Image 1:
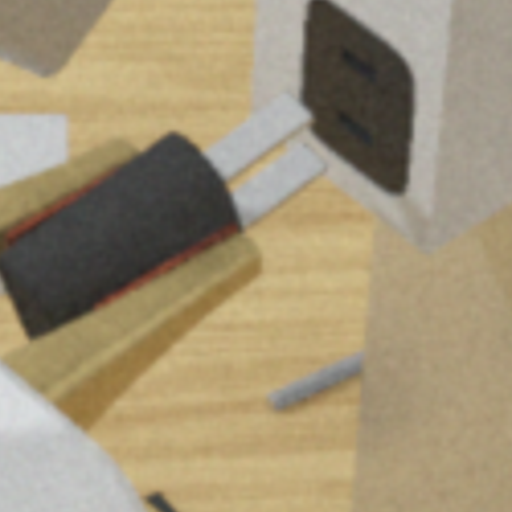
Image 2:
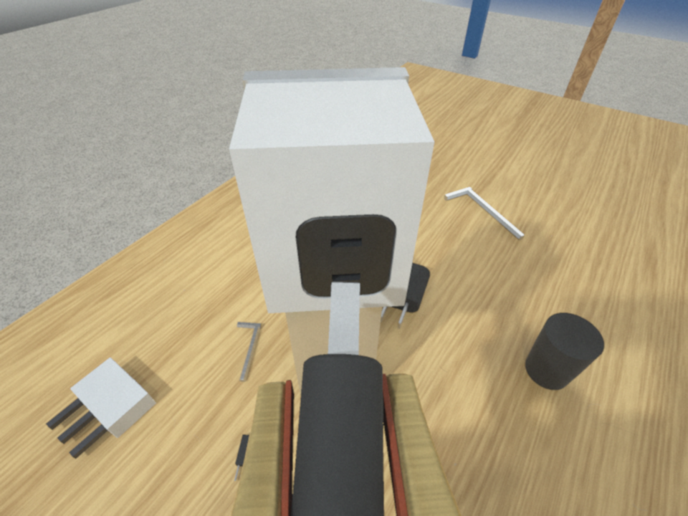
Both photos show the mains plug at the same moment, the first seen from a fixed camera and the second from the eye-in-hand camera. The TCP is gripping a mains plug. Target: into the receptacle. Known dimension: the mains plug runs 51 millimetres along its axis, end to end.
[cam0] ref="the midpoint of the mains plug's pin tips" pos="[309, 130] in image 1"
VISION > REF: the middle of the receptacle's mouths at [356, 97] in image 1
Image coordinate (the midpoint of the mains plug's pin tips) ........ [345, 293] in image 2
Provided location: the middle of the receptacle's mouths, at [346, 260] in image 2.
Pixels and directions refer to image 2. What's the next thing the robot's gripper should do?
Tilt the mains plug's back end 7 degrees right and 16 degrees toward the camera, pivoting on its leading end. Shift the mains plug 1.0 mm right and 2.0 mm toward the camera. Then guide it straight in.
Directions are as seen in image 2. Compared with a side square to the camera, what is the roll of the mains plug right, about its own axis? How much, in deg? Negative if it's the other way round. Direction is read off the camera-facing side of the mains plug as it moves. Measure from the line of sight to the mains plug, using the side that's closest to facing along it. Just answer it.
0
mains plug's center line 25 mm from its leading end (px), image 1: [177, 228]
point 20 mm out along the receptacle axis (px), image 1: [258, 156]
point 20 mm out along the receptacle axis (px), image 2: [353, 327]
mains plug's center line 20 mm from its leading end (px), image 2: [342, 378]
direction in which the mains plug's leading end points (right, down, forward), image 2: [0.03, -0.88, 0.47]
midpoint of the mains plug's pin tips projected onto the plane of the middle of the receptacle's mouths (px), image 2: [343, 266]
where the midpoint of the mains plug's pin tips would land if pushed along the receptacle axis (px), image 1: [352, 104]
